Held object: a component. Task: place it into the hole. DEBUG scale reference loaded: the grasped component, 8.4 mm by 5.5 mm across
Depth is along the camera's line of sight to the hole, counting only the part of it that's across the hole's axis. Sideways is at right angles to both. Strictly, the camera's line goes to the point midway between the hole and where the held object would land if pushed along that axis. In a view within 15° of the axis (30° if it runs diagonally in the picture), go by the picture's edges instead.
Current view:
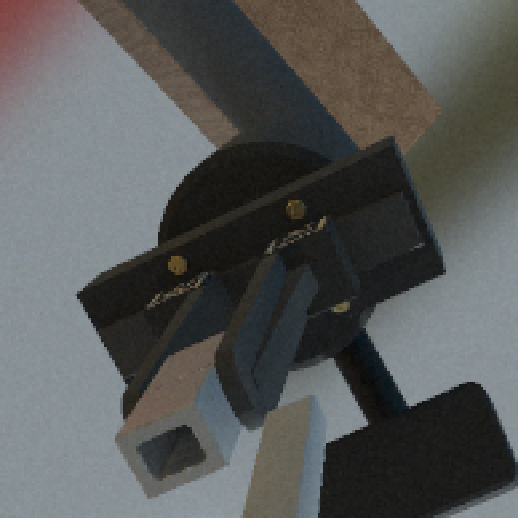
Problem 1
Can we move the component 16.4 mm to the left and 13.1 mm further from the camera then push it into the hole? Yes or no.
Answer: Yes. It's already straight, so go ahead.
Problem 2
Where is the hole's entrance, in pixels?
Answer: (171, 452)
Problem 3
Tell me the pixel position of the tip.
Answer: (297, 418)
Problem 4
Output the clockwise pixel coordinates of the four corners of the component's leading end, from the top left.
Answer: (265, 413), (314, 393), (328, 424), (280, 443)
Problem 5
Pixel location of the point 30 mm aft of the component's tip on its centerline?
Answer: (282, 501)
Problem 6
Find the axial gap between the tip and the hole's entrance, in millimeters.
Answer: 0.3 mm
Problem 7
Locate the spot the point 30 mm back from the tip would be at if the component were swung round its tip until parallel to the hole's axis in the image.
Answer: (279, 492)
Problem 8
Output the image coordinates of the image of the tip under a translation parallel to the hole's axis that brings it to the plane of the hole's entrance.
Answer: (297, 418)
